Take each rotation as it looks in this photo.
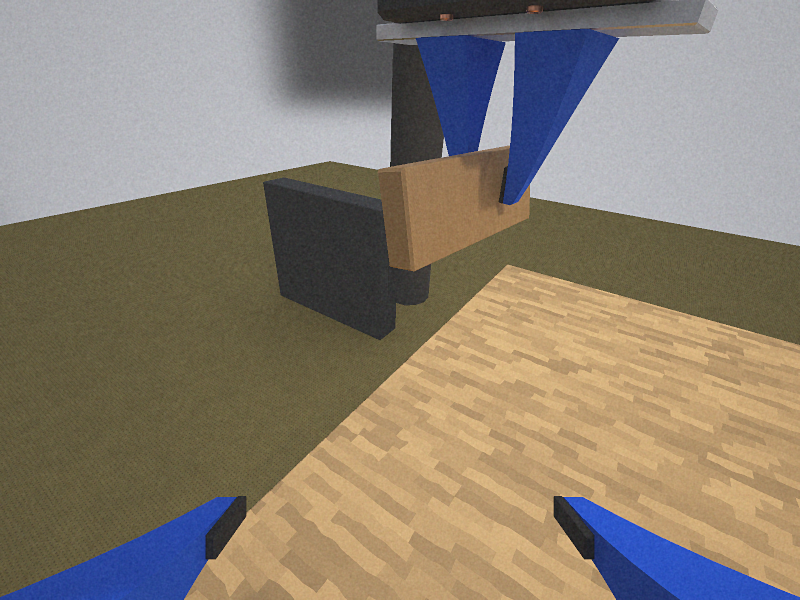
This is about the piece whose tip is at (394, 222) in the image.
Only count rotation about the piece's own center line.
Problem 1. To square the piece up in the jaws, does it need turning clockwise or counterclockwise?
Clockwise
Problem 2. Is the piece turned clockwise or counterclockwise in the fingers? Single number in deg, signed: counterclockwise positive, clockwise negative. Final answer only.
10.8
